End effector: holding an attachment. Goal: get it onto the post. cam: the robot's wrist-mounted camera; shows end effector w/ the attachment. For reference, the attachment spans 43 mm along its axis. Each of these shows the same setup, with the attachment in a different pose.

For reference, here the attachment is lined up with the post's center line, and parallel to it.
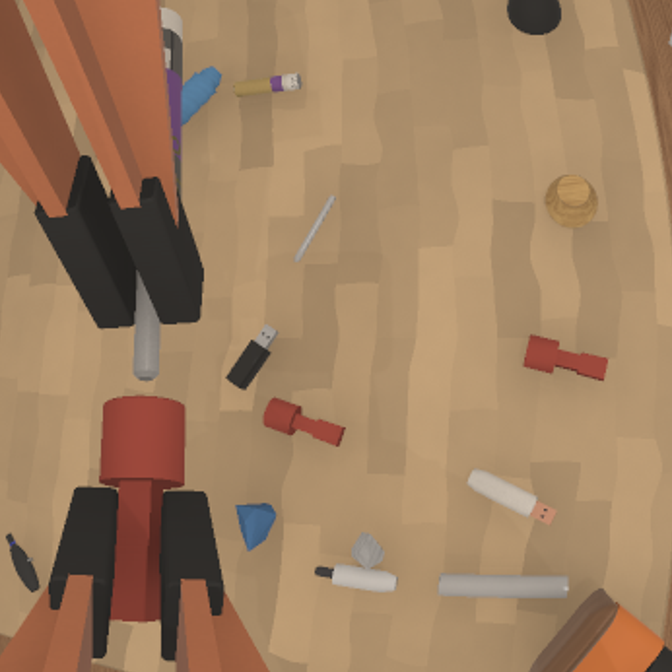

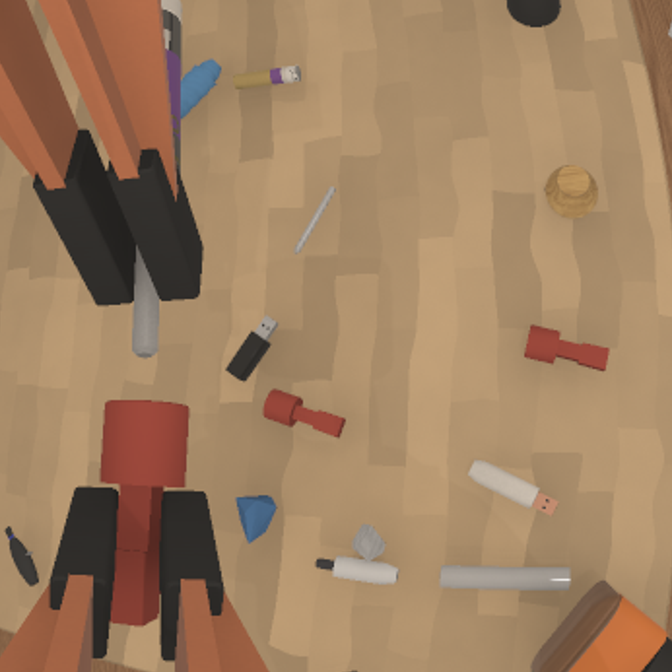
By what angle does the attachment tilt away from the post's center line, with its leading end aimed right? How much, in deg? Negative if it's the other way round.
1.3
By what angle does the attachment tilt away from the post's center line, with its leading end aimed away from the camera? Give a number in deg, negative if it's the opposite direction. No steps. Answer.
-8.8
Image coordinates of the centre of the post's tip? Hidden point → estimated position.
x=144, y=355

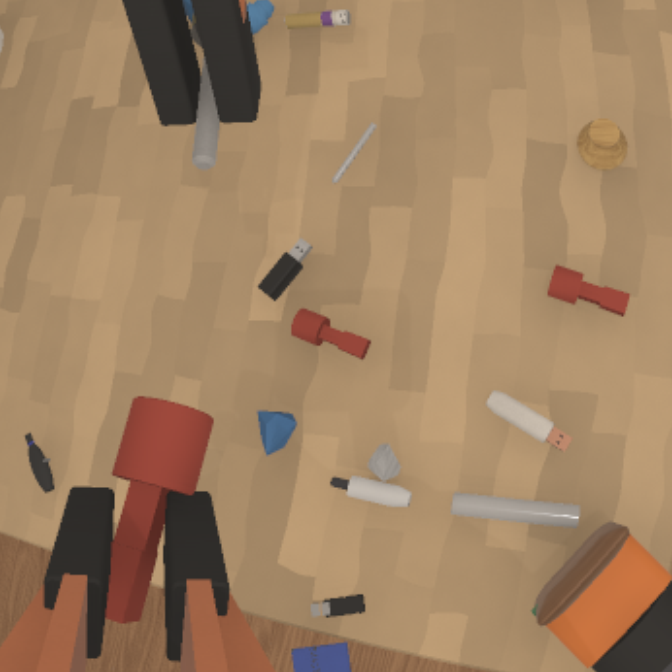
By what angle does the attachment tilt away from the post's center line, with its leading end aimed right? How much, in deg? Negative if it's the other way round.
8.0
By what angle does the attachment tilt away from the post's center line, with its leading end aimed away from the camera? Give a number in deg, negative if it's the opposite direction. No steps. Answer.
-3.3
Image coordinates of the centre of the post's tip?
x=203, y=166

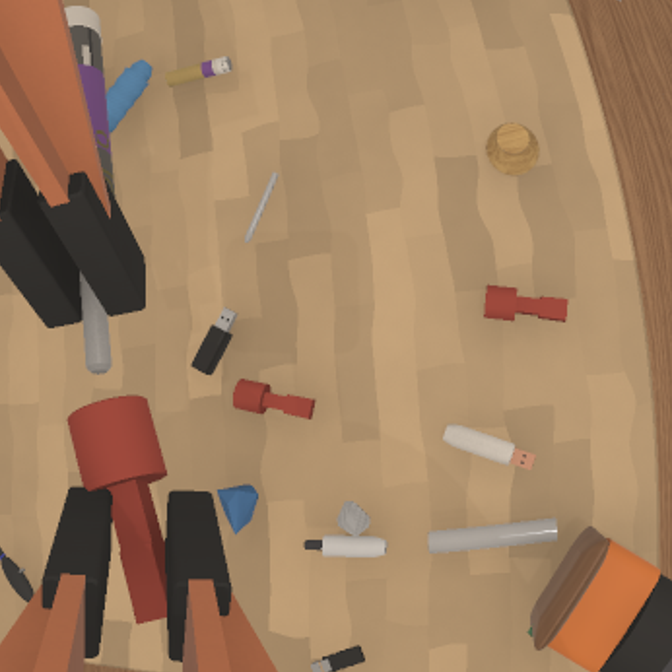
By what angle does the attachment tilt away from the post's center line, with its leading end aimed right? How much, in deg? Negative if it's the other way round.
-9.3
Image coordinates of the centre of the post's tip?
x=99, y=371

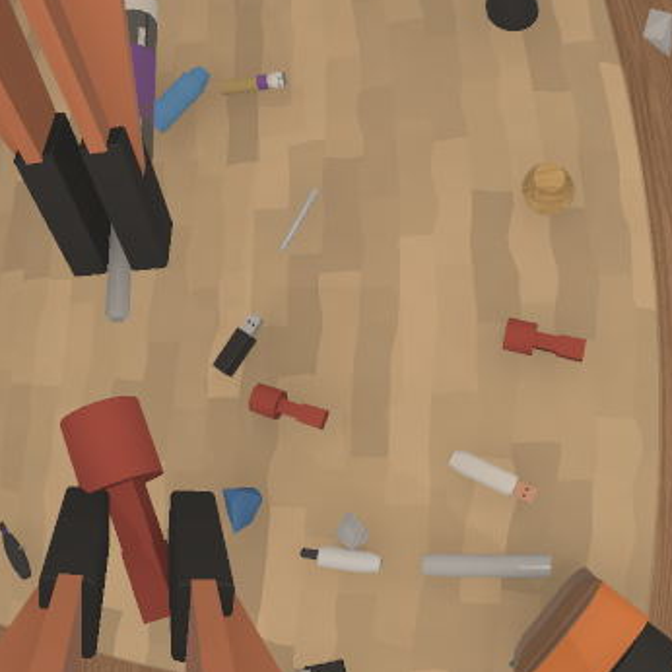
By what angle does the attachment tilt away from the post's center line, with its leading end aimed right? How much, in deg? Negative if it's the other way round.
-20.9
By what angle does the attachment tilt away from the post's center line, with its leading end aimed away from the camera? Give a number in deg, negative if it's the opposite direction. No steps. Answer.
-0.7
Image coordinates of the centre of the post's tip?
x=116, y=319

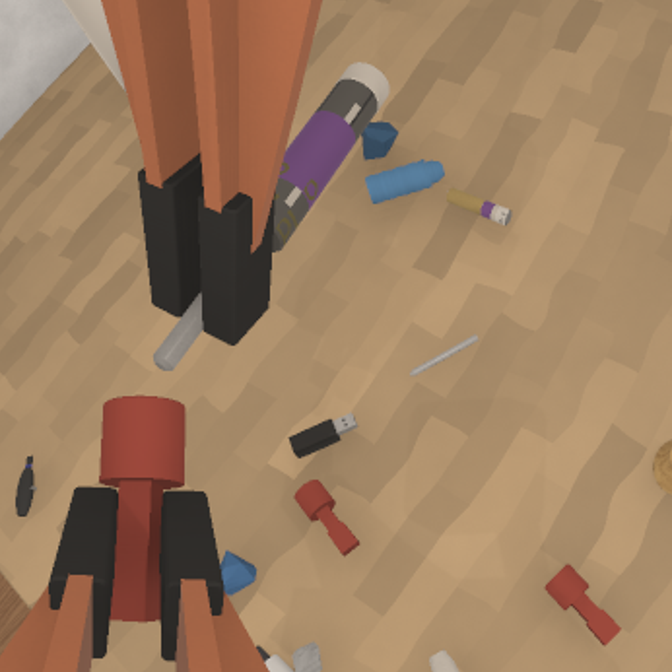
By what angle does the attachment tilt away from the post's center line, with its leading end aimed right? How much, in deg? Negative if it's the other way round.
-33.1
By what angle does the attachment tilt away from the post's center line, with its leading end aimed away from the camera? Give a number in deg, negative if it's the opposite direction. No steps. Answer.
5.8
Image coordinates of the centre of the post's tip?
x=160, y=366

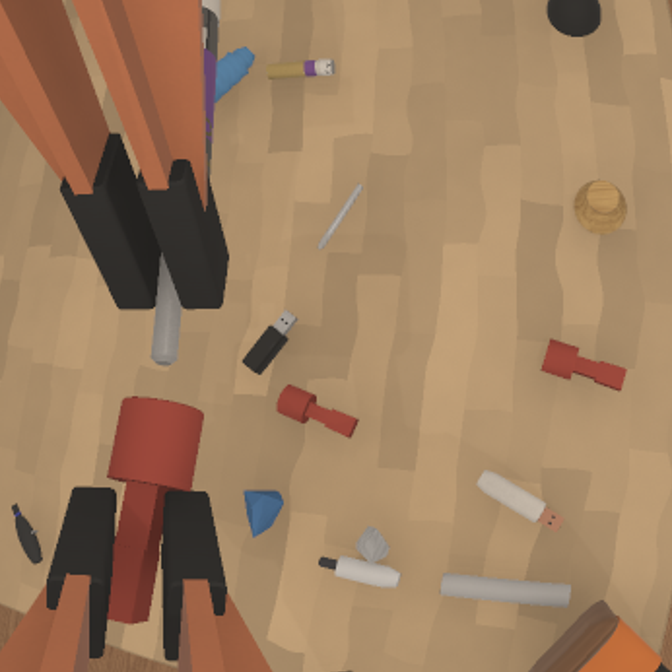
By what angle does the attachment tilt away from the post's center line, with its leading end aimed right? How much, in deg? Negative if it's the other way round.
4.8
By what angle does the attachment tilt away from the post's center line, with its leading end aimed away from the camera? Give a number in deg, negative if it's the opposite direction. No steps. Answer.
-2.7
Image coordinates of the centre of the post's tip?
x=163, y=363

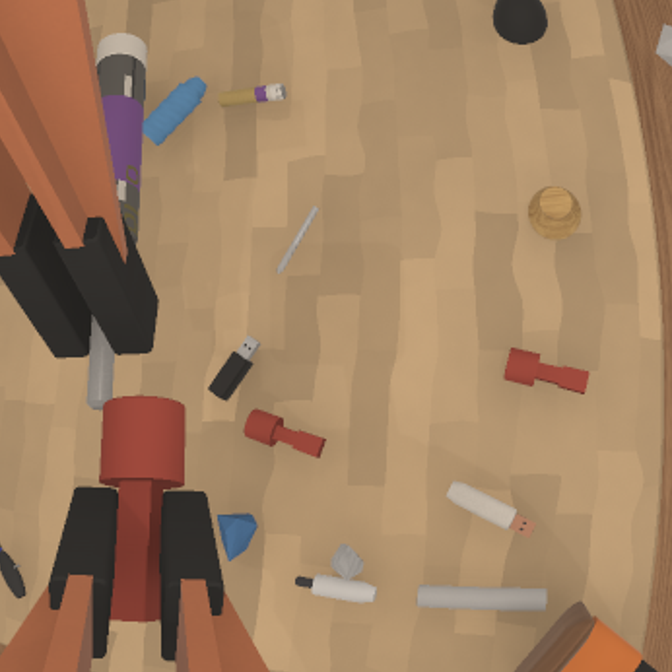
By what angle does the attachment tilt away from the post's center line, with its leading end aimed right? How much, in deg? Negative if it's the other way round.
0.0
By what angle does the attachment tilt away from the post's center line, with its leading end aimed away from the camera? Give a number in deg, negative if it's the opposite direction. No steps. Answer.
0.0
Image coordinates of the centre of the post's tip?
x=98, y=408
